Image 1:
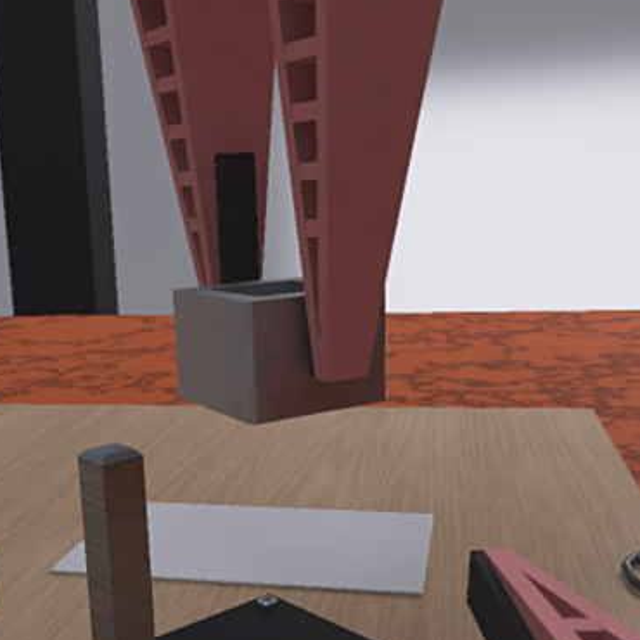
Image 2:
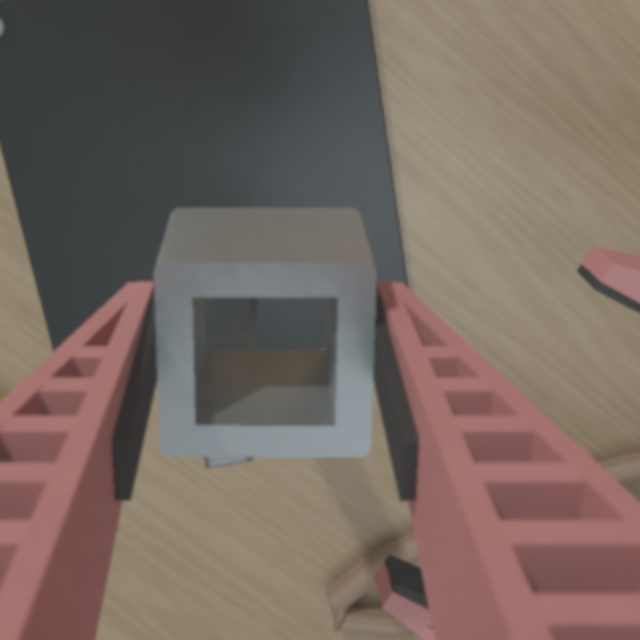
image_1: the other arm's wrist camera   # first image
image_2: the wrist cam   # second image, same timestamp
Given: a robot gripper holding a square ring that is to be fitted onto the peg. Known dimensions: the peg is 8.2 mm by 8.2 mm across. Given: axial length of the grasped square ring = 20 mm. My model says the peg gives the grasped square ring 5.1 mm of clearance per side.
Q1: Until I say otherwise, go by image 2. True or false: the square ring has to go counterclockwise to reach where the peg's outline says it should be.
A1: True.

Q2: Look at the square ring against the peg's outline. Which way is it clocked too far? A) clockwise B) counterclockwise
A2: A
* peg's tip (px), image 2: (224, 448)
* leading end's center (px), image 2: (265, 294)
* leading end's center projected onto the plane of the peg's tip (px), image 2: (265, 278)
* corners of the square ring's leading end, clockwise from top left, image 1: (176, 397), (302, 377), (390, 401), (251, 426)
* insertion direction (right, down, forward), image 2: [0.00, -0.26, 0.97]
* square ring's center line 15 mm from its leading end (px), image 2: (265, 343)
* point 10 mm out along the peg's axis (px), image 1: (105, 392)
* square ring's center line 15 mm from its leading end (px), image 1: (276, 316)
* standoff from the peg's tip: 6 mm
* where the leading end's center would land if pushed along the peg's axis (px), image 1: (280, 428)

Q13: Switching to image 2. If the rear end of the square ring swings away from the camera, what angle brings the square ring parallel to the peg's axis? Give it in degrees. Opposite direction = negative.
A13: 0
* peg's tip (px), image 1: (109, 449)

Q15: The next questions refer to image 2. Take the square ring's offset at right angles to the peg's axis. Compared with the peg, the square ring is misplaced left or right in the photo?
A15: Right
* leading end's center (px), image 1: (279, 399)
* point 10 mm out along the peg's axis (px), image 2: (221, 487)

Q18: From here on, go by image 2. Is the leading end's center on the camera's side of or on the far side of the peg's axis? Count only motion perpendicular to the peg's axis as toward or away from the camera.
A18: camera's side

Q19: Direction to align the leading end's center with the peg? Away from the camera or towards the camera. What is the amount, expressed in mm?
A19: away, 31 mm

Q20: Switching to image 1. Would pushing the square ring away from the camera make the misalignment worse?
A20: Yes

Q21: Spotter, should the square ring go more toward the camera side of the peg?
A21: Yes
